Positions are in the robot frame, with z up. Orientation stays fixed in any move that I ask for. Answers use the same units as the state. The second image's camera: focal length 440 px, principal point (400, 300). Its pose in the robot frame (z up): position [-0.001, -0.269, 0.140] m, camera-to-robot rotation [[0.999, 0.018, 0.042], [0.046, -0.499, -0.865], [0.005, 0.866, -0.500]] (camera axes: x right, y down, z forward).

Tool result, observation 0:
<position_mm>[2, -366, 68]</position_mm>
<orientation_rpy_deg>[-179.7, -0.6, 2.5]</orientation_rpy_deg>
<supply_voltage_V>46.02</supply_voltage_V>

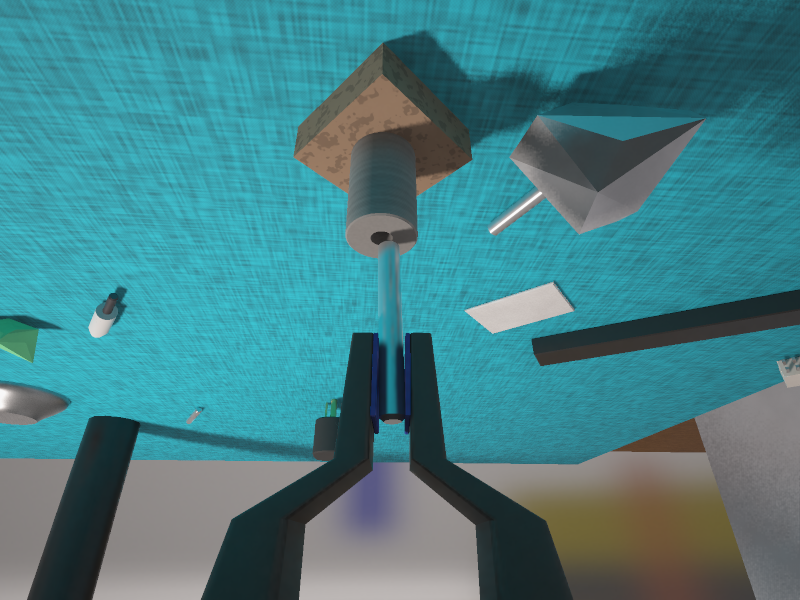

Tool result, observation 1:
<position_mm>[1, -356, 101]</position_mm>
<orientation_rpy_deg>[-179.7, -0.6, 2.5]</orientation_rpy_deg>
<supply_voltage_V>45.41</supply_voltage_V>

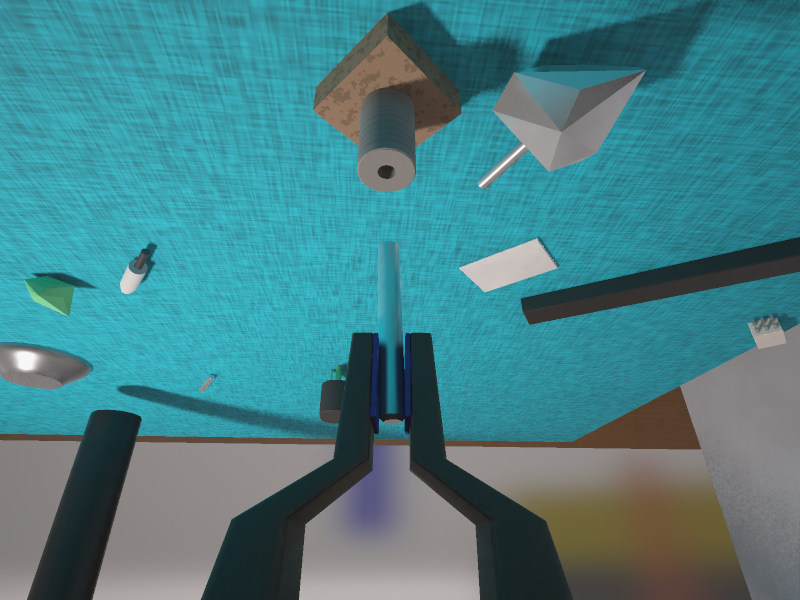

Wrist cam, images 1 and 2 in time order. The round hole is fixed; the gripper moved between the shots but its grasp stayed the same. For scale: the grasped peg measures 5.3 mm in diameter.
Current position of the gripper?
[1, -356, 101]
